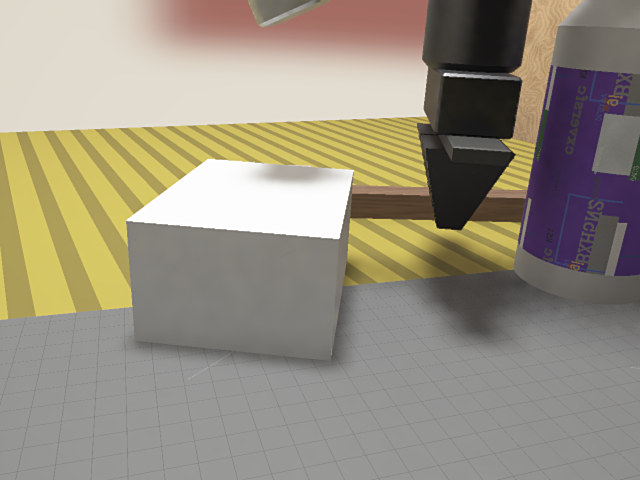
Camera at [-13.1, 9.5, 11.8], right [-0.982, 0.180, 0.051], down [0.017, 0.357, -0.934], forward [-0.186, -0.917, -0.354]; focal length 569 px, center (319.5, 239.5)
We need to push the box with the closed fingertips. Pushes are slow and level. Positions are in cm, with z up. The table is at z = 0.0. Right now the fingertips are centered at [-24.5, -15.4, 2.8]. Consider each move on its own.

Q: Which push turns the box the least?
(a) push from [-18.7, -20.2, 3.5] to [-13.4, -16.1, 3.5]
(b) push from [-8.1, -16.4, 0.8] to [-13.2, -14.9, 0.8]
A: (b)
